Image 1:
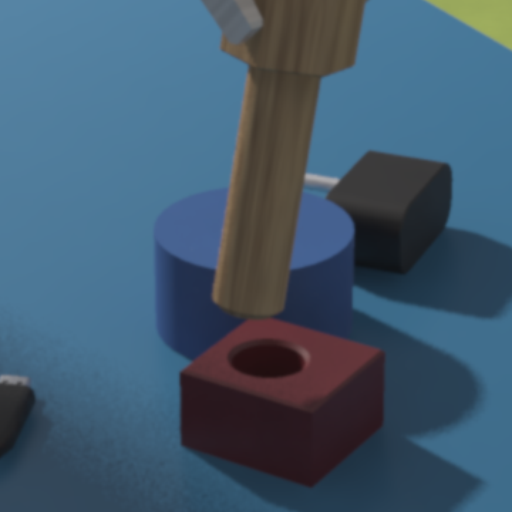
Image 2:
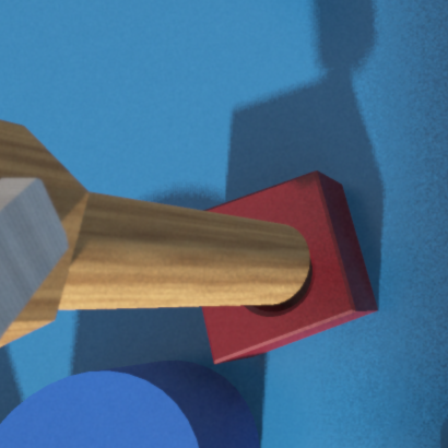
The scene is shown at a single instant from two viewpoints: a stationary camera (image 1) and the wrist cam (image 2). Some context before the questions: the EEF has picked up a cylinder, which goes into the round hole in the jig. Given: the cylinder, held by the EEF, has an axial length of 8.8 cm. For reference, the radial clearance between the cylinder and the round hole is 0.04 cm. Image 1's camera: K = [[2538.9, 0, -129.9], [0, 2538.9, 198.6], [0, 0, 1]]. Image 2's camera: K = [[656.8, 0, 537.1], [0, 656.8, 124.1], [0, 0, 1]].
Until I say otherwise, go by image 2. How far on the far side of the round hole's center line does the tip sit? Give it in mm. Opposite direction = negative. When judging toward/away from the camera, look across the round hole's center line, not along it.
-7.4
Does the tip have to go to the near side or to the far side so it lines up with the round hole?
far side
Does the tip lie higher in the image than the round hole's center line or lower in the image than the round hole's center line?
higher
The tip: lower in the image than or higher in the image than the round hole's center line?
higher
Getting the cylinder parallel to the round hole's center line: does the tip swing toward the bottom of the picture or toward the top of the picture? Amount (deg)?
down, 2°
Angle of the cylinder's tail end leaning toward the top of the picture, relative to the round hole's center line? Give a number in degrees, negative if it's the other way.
-2
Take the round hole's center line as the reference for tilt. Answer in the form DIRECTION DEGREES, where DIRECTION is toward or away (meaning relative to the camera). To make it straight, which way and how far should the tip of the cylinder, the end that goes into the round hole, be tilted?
away 11
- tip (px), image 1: (246, 310)
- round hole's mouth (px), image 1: (268, 358)
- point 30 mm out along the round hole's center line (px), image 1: (268, 243)
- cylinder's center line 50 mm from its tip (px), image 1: (279, 102)
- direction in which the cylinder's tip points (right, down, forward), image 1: [-0.10, 0.94, 0.31]
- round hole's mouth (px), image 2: (274, 274)
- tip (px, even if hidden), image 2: (280, 263)
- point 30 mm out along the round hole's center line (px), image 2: (209, 267)
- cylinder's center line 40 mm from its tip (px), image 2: (125, 252)
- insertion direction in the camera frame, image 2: [0.02, 0.26, 0.97]
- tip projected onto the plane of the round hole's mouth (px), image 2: (307, 267)
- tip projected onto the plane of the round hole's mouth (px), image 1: (246, 370)
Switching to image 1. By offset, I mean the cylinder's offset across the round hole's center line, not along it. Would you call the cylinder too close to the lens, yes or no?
Yes
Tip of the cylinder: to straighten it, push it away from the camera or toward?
Away
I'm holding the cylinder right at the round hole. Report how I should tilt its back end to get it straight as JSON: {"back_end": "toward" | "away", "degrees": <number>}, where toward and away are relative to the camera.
{"back_end": "toward", "degrees": 8}
